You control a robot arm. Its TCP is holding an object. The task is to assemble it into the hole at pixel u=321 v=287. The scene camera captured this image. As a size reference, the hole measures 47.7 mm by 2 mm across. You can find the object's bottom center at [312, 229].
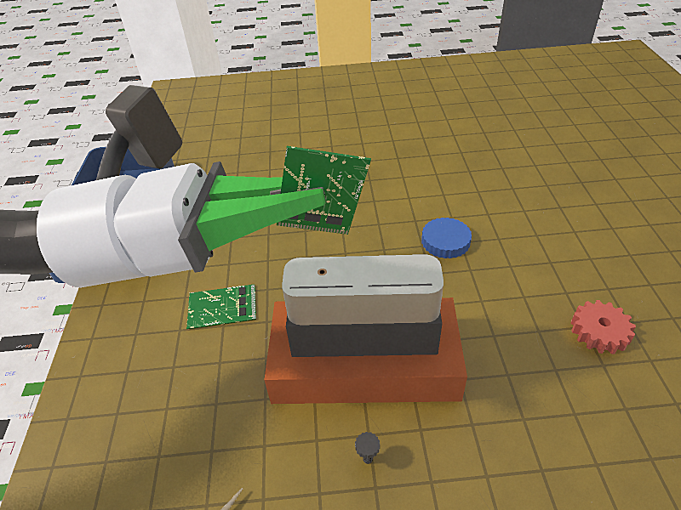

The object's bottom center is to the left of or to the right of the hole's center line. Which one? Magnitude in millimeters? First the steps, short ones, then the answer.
Bottom at [312, 229], hole at [321, 287]
Gap along the axis ≈ 66.4 mm
Pushed straight in, it lands at [320, 295]
Its miss has a component of 2.1 px left
Scale that way ≈ 1.34 px/mm
Offset = 2.1 / 1.34 = 1.6 mm
Final answer: 1.6 mm left

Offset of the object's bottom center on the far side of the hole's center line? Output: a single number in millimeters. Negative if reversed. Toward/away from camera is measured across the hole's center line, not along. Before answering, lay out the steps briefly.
Bottom at [312, 229], hole at [321, 287]
Gap along the axis ≈ 66.4 mm
Pushed straight in, it lands at [320, 295]
Its miss has a component of 8.3 px to the near side
Scale that way ≈ 1.0 px/mm
Offset = 8.3 / 1.0 = 8.3 mm
Final answer: -8.3

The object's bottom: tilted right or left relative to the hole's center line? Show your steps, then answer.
Bottom at [312, 229]
50 mm back along its center line: [324, 176]
If it were straight, that would be at [305, 166]
The difference has a component of 17.6 px right
At about 1.71 px/mm, that's 17.6 / 1.71 = 10.3 mm
Its rear end leans asin(10.3 / 50) = 12° that way, so its bottom points left
Final answer: left

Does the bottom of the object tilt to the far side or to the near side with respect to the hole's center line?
far side
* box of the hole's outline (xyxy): [289, 285, 352, 288]
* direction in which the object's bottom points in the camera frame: [-0.18, 0.58, 0.80]
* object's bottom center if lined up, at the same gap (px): [313, 220]
